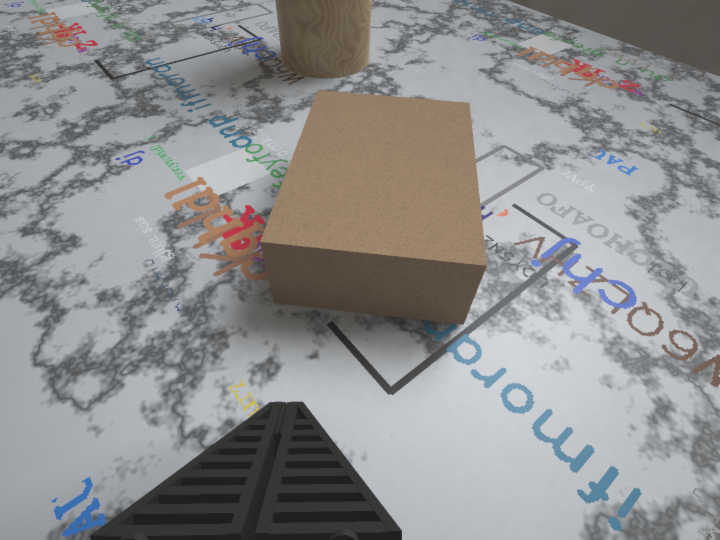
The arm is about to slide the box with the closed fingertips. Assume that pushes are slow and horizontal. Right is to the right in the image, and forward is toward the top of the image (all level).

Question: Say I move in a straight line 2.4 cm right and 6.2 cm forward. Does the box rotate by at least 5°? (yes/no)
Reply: no
